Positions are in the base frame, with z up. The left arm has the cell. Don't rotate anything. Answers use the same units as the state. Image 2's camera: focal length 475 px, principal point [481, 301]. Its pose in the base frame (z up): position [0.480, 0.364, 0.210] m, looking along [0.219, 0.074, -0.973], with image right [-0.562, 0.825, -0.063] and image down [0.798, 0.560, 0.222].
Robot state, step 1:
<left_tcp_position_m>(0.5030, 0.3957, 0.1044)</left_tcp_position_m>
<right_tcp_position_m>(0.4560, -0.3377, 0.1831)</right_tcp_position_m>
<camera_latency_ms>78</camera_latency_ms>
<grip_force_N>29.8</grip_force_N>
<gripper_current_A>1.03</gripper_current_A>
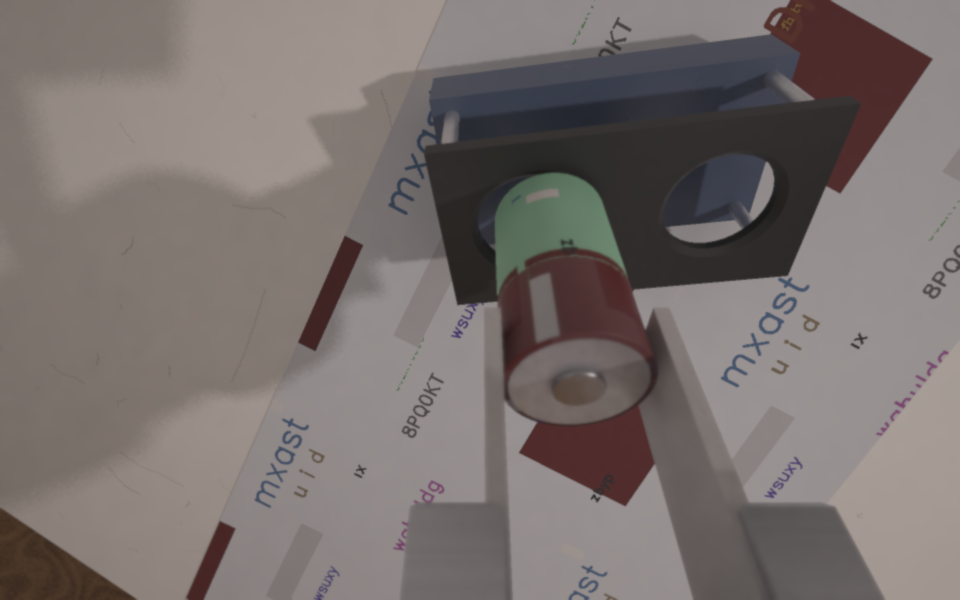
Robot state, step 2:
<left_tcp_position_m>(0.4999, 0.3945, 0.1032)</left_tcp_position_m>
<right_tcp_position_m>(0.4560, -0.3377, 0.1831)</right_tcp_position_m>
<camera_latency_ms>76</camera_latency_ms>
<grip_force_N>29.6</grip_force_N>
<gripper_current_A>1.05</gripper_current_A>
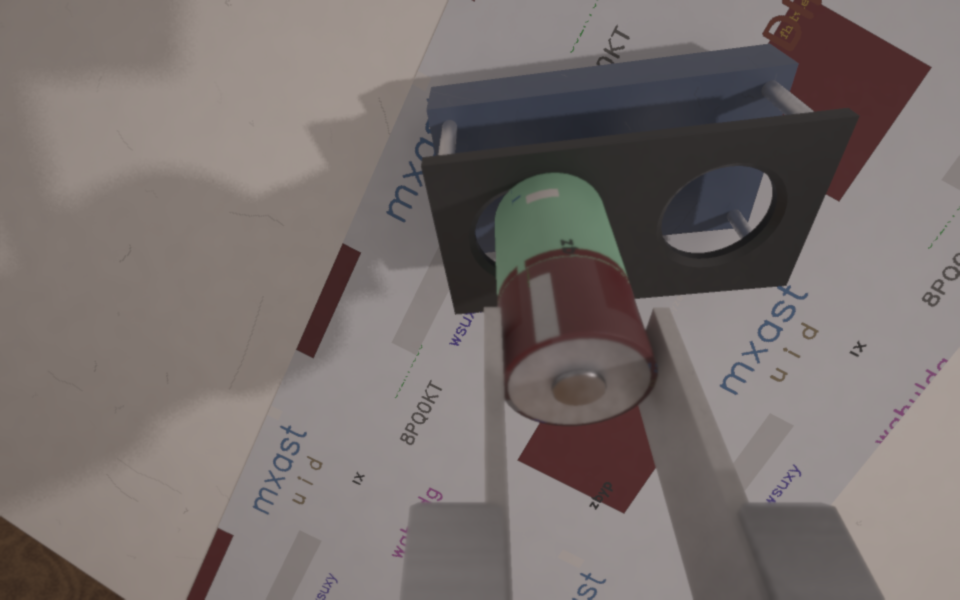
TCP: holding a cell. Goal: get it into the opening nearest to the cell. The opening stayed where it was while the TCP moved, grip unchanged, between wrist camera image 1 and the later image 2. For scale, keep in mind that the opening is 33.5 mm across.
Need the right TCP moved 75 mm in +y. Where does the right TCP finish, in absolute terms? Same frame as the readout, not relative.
(0.4560, -0.2627, 0.1831)
